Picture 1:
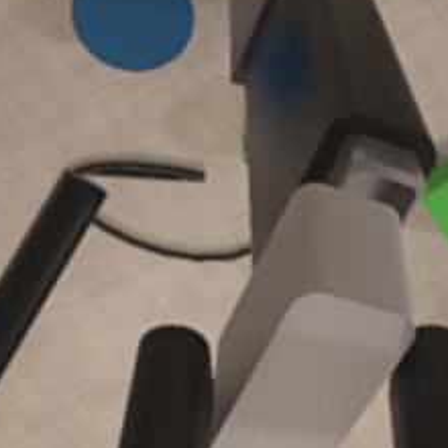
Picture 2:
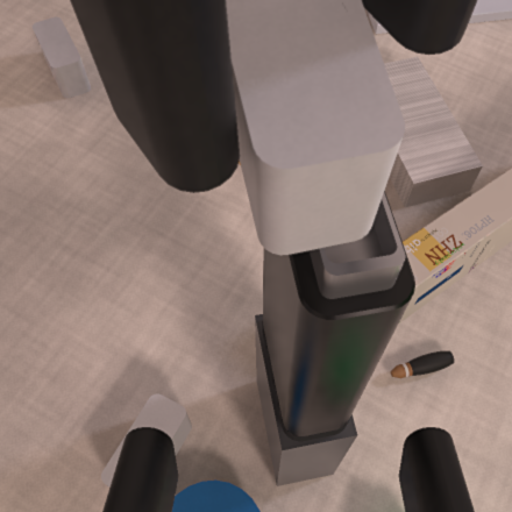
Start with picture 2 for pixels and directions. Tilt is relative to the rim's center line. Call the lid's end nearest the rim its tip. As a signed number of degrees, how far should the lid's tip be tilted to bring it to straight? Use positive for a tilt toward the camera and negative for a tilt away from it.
+6.4°

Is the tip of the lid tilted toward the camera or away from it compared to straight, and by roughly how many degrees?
Away from the camera, 6.4°

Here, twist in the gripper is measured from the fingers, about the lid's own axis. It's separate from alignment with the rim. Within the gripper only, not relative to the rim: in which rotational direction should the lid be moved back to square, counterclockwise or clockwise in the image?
Counterclockwise

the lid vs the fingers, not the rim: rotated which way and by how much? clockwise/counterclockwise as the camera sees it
clockwise, 22.3°

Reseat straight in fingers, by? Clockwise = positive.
-22.3°

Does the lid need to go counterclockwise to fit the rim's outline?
No

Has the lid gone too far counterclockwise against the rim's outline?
Yes

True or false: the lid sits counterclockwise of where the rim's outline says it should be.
True.

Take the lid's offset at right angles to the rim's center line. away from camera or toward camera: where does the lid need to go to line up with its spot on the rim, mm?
away from camera, 2.9 mm

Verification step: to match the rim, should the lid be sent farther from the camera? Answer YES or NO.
YES

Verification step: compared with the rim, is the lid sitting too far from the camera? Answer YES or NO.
NO

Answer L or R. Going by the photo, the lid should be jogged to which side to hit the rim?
R

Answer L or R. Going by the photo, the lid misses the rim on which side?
L

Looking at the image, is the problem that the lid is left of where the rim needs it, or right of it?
It's left of it.
